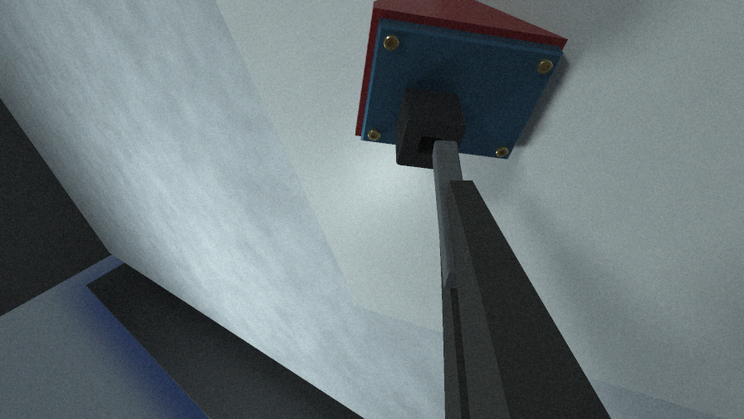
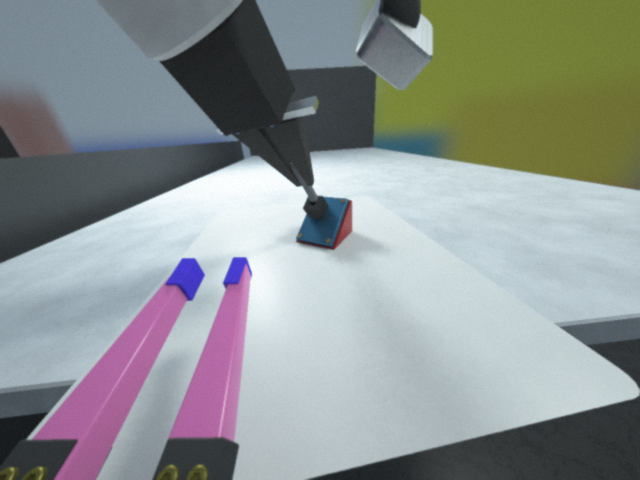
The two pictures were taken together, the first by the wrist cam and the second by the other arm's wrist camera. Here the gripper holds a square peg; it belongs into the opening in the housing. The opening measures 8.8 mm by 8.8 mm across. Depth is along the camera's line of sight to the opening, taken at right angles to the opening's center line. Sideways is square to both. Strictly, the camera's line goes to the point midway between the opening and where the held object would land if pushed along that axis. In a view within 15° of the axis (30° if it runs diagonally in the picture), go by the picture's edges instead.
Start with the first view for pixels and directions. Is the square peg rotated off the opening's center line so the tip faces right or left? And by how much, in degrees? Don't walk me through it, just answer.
Right, 2 degrees

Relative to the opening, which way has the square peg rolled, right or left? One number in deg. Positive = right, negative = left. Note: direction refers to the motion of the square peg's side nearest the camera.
-8

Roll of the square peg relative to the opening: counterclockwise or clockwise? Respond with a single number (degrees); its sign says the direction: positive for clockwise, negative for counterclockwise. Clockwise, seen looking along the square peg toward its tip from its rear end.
-8

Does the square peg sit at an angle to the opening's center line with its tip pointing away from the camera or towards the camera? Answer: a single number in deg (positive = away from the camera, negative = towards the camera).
+1

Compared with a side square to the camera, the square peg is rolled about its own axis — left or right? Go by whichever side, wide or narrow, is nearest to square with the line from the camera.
Right

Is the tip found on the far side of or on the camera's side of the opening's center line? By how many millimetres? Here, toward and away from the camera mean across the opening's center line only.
Camera's side, 6.9 mm

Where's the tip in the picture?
[444, 149]

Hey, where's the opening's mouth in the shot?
[429, 146]

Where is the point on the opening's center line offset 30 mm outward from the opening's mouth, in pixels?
[437, 200]

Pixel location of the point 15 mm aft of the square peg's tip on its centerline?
[447, 176]

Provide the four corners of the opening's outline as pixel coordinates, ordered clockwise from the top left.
[421, 136], [443, 139], [437, 156], [416, 153]

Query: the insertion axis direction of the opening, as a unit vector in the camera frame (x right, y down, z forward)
[0.02, -0.73, 0.68]

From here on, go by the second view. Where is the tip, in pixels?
[314, 198]

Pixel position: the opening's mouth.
[312, 202]

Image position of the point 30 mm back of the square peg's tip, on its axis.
[304, 182]

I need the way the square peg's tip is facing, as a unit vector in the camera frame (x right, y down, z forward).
[0.33, 0.47, 0.82]

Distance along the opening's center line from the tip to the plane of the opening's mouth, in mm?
11.4 mm

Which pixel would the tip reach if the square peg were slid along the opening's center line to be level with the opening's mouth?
[317, 204]

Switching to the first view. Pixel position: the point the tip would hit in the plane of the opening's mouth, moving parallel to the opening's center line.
[441, 130]

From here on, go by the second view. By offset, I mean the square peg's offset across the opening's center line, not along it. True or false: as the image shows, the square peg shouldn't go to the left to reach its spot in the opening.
False
